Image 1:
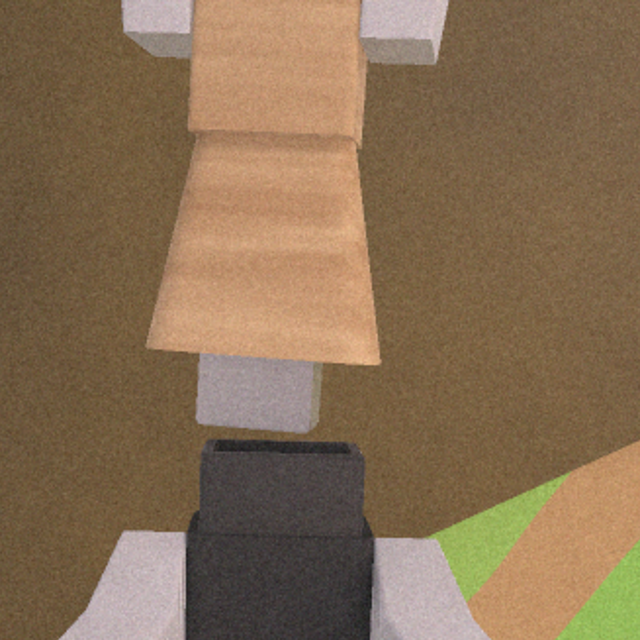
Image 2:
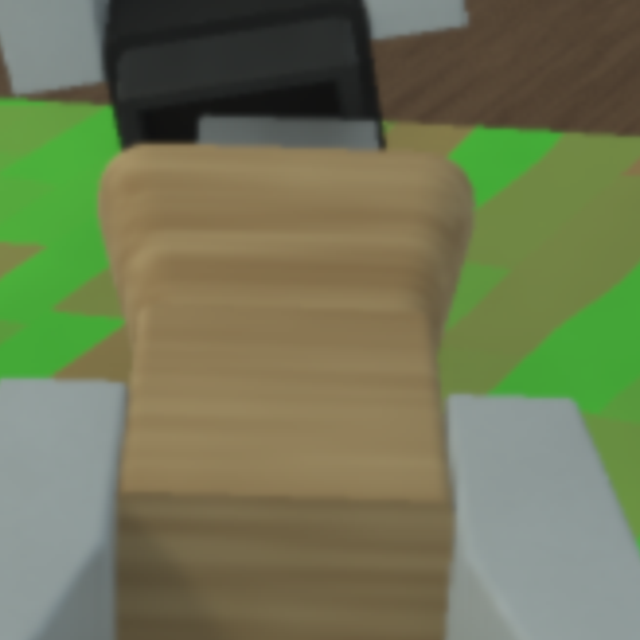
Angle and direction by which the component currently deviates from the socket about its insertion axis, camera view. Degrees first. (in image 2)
10° clockwise

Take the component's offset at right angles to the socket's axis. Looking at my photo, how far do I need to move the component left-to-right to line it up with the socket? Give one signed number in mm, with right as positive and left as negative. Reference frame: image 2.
-3.1 mm

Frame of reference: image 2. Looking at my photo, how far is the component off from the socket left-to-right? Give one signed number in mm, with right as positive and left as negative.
+3.1 mm

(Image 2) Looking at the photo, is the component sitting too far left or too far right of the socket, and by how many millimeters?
Too far right, 3.1 mm

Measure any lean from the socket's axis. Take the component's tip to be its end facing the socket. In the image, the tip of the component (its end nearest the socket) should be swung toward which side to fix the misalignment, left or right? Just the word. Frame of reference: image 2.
left
